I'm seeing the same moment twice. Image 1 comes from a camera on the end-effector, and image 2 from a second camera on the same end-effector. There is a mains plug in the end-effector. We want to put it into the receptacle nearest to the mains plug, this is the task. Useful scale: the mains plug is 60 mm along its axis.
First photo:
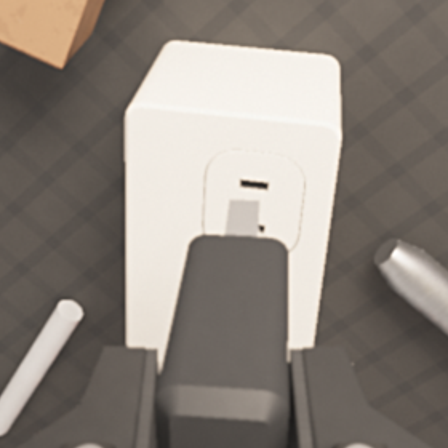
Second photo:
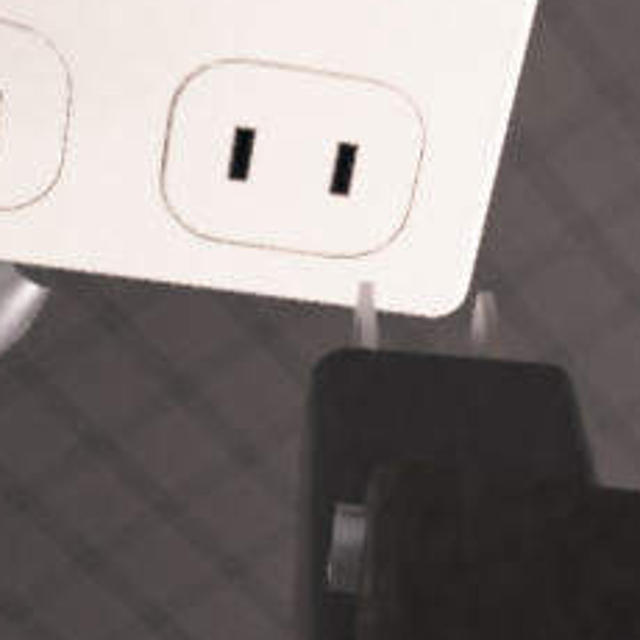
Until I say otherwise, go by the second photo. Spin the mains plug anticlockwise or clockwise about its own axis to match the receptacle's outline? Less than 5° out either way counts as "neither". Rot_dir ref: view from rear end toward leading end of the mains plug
neither
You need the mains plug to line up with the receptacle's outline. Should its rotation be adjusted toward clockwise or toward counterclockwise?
It should be adjusted toward clockwise.
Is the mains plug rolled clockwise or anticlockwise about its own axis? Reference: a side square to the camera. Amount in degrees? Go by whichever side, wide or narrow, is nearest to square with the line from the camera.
14° clockwise
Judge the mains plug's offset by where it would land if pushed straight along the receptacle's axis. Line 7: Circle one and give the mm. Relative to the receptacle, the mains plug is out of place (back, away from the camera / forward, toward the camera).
Back, away from the camera, 3.3 mm
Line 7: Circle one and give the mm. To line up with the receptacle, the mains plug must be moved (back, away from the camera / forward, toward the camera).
Forward, toward the camera, 3.3 mm
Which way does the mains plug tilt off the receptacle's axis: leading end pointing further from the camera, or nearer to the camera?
Nearer
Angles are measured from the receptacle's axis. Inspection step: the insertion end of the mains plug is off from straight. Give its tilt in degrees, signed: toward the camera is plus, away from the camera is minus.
3°
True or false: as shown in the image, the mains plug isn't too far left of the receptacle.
True
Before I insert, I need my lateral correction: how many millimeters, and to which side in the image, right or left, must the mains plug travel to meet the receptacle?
13.8 mm, left
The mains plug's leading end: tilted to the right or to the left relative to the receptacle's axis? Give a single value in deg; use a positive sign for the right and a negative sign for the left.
0
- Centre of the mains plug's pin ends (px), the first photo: (244, 228)
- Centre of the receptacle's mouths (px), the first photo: (252, 206)
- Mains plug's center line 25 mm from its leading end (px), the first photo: (236, 305)
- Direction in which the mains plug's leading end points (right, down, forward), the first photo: [0.08, -0.43, 0.90]
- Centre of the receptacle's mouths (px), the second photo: (292, 161)
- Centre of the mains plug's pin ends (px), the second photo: (421, 309)
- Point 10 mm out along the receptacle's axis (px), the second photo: (291, 198)
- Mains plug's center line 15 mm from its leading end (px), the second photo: (431, 395)
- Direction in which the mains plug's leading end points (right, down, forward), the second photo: [-0.10, -0.45, 0.89]
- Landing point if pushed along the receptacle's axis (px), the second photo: (404, 180)
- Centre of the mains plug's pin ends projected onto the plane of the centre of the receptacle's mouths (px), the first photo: (257, 157)
